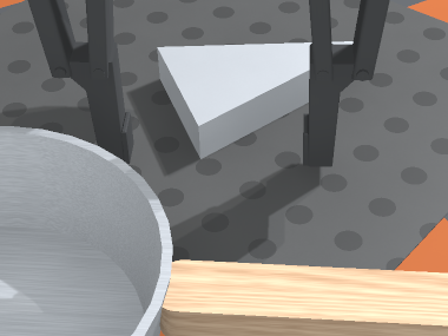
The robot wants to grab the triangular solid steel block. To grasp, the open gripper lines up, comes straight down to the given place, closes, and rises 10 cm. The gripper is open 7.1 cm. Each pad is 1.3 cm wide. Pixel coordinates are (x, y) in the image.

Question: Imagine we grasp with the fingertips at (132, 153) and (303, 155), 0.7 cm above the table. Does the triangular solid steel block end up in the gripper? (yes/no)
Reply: no
